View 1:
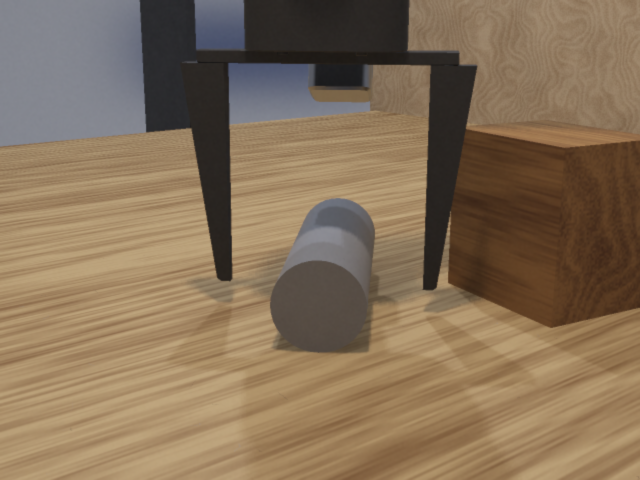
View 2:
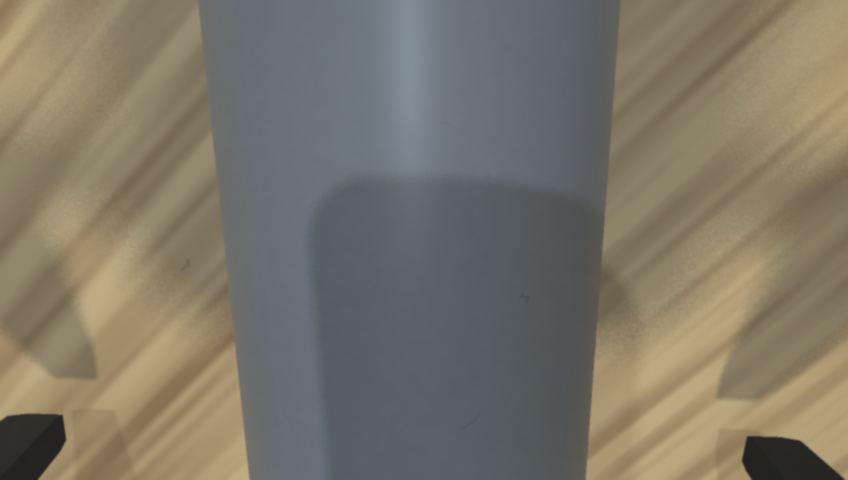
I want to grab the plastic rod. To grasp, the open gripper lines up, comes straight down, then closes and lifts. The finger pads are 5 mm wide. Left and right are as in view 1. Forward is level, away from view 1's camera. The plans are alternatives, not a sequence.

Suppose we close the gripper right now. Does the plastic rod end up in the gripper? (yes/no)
yes

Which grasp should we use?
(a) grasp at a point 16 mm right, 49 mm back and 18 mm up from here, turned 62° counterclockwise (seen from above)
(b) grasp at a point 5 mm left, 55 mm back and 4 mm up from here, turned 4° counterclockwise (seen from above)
(b)

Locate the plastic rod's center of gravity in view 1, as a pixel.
[329, 265]

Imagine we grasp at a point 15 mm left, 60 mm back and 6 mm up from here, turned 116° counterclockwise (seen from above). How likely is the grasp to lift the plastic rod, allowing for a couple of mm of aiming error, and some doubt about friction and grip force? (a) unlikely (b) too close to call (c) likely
a

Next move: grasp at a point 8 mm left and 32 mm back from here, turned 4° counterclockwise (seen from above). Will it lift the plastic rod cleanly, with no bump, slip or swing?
Yes.

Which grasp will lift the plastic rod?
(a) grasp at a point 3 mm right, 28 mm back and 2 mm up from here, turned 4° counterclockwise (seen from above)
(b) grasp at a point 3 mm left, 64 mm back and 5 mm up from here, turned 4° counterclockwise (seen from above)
(a)

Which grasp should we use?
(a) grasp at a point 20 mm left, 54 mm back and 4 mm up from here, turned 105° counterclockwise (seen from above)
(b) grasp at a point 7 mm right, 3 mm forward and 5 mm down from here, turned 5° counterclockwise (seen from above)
(b)

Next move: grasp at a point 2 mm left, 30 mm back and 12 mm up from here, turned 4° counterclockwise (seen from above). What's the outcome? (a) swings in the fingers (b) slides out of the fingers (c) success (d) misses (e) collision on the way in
c
